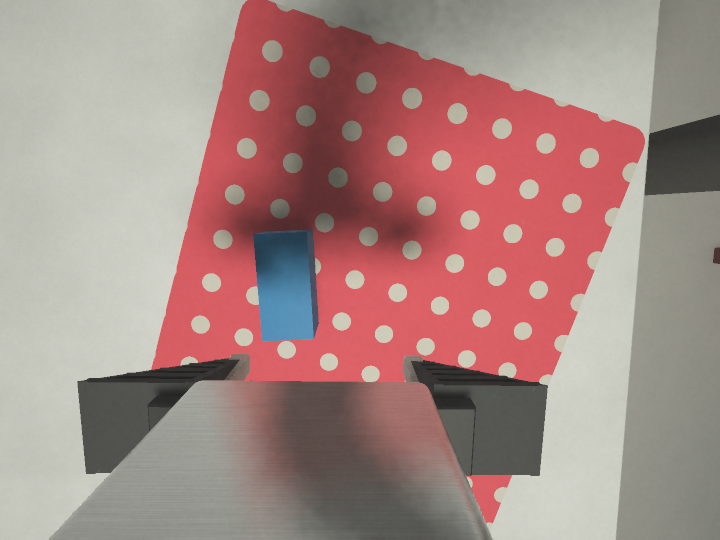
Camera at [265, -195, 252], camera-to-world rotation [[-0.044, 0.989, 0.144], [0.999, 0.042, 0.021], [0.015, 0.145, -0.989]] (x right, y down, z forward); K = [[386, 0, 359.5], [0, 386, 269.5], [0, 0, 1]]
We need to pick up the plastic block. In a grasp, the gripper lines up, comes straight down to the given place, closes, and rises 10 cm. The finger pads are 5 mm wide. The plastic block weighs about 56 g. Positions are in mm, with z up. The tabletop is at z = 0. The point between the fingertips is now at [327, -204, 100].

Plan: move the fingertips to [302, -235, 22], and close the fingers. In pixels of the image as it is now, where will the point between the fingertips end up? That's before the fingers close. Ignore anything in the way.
[285, 272]

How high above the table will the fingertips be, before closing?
22 mm

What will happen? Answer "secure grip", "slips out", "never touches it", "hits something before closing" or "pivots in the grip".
secure grip

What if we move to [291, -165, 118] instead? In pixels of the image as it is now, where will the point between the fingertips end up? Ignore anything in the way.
[436, 290]
